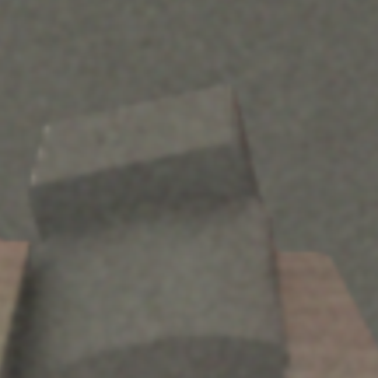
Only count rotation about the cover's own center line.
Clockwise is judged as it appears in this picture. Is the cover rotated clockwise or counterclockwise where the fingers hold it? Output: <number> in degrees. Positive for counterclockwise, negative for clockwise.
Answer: 16
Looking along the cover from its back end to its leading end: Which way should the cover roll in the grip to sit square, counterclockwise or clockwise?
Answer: clockwise
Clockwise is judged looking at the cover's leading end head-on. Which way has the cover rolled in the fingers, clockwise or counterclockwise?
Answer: clockwise
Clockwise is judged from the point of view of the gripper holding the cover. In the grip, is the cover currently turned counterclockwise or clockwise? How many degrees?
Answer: 16° counterclockwise
